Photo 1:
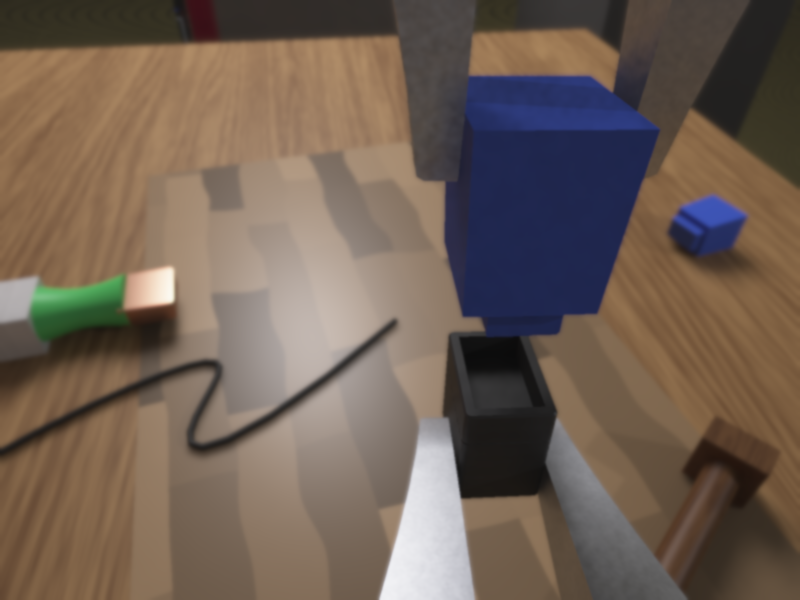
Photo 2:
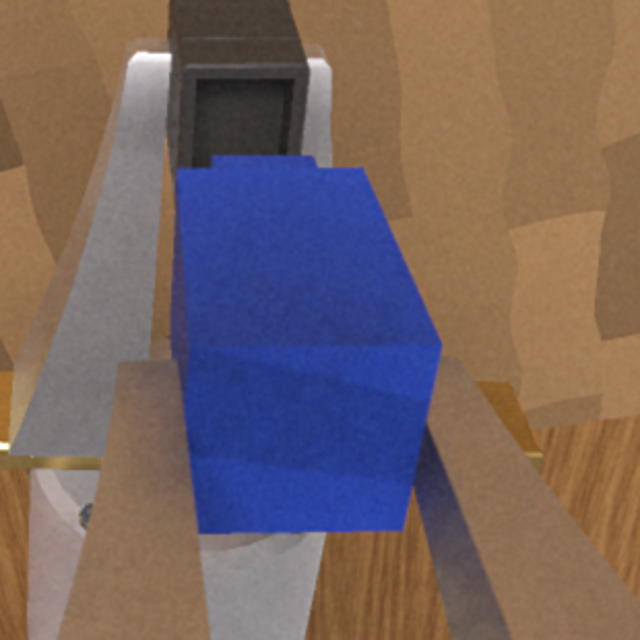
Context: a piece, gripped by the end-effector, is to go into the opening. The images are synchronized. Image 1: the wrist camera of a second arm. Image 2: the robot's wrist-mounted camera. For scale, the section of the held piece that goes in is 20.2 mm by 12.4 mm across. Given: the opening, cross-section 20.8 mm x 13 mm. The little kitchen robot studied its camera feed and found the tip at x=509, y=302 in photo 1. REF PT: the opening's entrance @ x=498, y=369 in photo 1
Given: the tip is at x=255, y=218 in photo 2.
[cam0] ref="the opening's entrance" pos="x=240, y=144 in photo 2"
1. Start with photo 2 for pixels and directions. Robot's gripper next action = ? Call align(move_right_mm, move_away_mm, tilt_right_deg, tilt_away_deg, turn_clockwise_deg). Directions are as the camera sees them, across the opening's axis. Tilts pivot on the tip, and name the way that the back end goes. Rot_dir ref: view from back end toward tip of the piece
align(0.0, -0.1, 0, 0, 0)
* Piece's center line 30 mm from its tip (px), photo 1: x=534, y=139
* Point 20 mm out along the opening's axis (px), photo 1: x=511, y=284
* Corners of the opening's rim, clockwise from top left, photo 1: x=458, y=336, x=519, y=334, x=545, y=406, x=474, y=408
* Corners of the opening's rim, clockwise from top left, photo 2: x=196, y=79, x=295, y=78, x=281, y=204, x=189, y=205
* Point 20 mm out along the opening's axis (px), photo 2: x=260, y=237
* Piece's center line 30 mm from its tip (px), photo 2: x=293, y=400
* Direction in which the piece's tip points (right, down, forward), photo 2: [-0.03, -0.53, 0.85]
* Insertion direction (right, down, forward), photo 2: [-0.03, -0.53, 0.85]
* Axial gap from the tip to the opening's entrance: 16.1 mm
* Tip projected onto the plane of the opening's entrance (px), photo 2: x=240, y=144
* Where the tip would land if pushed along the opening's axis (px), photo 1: x=499, y=369
